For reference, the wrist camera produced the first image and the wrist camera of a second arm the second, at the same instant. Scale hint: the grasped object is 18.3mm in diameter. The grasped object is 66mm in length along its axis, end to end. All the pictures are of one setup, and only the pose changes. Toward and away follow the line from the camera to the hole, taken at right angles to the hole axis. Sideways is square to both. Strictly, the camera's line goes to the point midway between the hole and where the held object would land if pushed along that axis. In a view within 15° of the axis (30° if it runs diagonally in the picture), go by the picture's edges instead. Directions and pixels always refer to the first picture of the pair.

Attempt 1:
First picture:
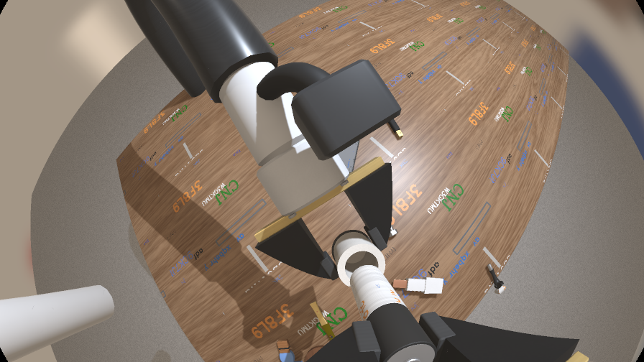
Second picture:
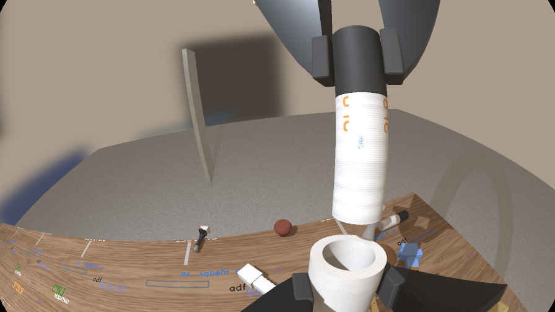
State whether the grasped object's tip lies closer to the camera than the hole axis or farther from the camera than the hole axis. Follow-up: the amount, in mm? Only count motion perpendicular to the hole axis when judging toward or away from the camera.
farther, 2 mm

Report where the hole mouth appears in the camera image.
[361, 267]

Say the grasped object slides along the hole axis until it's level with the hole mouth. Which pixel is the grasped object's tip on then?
[361, 270]

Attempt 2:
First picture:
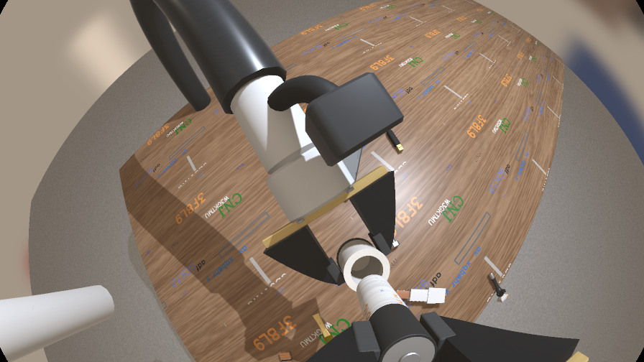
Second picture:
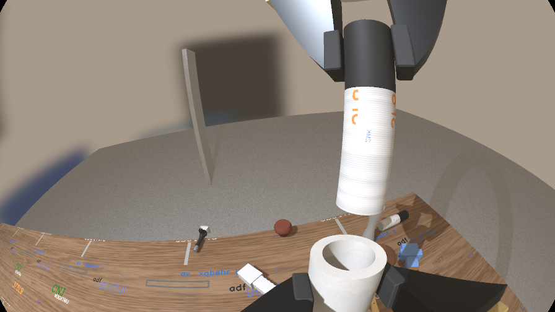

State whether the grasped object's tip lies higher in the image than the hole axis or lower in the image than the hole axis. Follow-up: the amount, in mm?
lower, 6 mm

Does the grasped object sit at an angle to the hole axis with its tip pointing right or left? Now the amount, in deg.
right, 2.6°

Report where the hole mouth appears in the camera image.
[367, 271]

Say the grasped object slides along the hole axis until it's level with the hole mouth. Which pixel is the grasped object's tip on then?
[366, 280]

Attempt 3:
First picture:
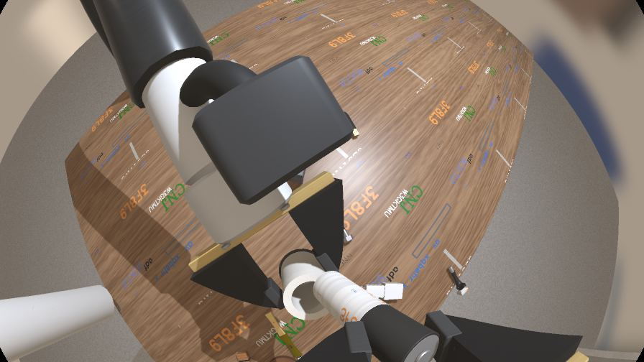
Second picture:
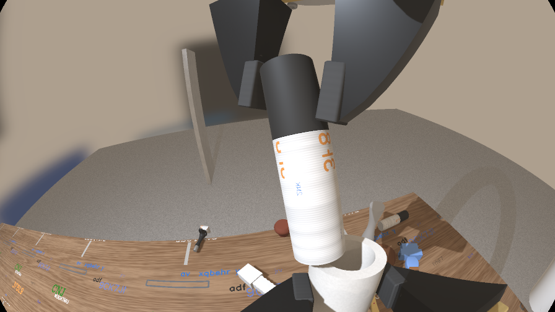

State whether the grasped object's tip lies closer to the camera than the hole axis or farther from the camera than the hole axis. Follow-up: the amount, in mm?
closer, 4 mm

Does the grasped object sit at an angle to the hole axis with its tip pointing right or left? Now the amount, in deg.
left, 12.0°

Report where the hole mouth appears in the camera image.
[310, 298]

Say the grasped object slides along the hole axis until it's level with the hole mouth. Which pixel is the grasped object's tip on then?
[327, 284]

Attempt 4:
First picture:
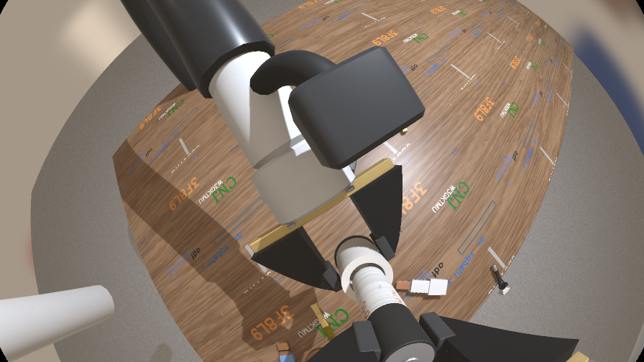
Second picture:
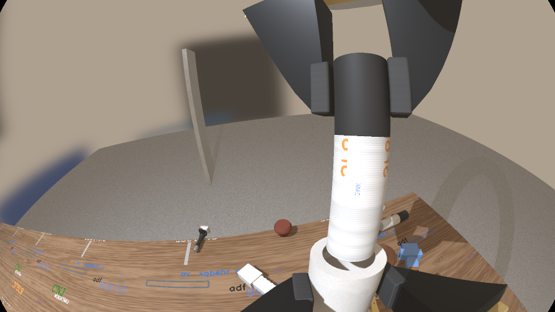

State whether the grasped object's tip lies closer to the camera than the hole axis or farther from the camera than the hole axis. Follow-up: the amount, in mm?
0 mm

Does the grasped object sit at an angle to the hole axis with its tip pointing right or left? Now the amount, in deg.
0.0°

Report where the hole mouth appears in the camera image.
[367, 279]

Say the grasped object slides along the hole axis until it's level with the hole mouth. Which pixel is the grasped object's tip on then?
[367, 279]
